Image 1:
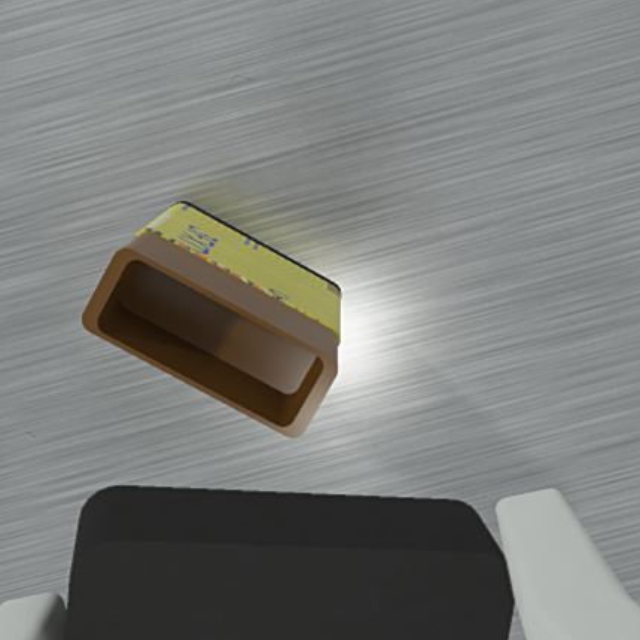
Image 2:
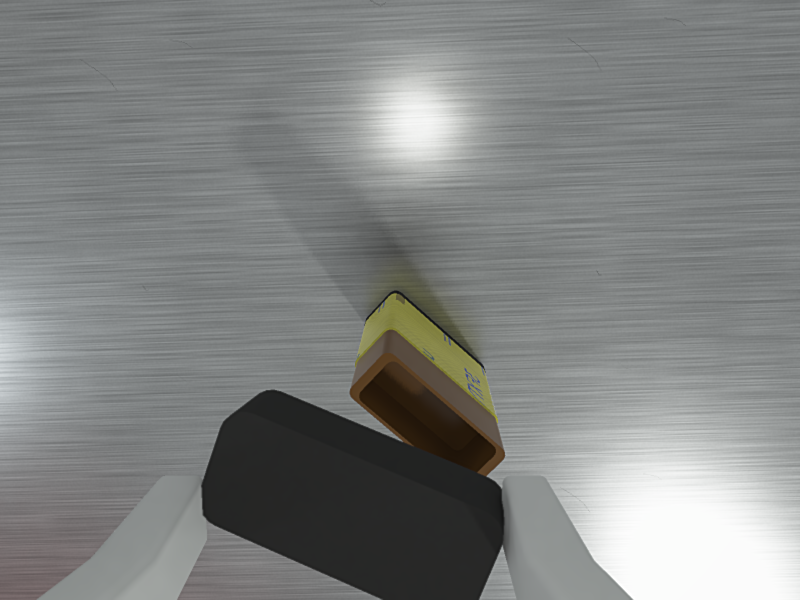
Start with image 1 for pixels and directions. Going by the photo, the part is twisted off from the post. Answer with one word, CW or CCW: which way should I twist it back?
CW
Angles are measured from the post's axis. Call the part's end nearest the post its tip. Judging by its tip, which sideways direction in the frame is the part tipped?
Left
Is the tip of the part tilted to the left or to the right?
The tip is tilted to the left.
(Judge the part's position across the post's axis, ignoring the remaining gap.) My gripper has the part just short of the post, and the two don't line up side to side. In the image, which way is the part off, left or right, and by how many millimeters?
Right, 20.2 mm
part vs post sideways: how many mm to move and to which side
20.2 mm, left
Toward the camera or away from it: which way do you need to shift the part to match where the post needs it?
Toward
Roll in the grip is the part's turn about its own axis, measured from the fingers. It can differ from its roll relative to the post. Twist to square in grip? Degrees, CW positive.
-20°
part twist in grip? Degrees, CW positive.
+20°
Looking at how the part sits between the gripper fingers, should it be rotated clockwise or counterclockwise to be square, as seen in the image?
Counterclockwise
